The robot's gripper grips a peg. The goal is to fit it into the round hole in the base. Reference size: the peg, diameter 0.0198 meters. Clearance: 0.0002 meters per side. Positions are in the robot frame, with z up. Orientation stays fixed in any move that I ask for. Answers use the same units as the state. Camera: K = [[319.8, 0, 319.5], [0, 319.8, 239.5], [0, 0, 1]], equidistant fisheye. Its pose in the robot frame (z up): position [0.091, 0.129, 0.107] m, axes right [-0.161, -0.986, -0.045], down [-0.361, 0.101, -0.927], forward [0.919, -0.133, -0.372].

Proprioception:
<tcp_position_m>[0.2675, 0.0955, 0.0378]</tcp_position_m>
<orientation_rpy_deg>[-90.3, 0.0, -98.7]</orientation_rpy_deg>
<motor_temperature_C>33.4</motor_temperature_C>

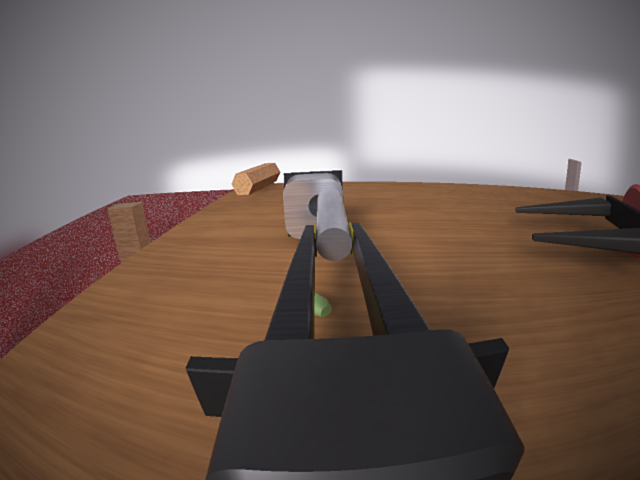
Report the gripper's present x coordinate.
0.2675
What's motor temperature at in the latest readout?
33.4 C
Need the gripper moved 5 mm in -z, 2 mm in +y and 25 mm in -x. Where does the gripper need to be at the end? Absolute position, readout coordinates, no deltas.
[0.2425, 0.0975, 0.0328]
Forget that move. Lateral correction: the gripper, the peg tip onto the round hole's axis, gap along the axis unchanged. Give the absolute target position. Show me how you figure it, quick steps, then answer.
Now at [0.2675, 0.0955, 0.0378]
Move by [0.0012, 0.0075, -0.0056]
x: 0.2675 + 0.0012 = 0.2687
y: 0.0955 + 0.0075 = 0.1030
z: 0.0378 - 0.0056 = 0.0322
So: [0.2687, 0.1030, 0.0322]
